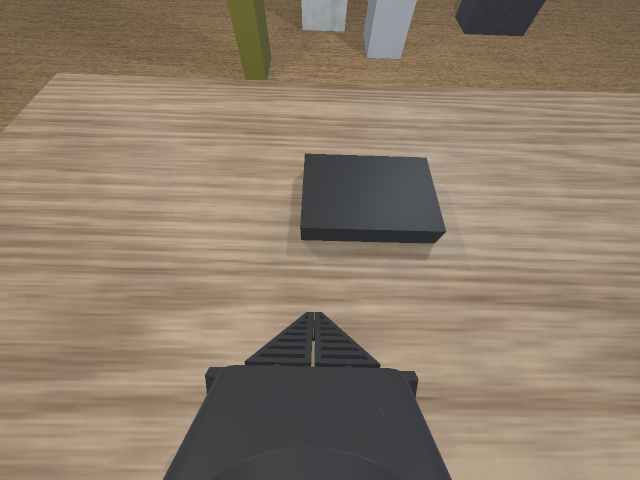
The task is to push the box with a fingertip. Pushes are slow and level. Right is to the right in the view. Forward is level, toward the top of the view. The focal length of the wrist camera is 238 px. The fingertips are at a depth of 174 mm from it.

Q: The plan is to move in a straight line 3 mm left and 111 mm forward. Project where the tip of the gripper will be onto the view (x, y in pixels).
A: [312, 196]

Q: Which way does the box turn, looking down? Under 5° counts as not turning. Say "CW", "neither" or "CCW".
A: CW
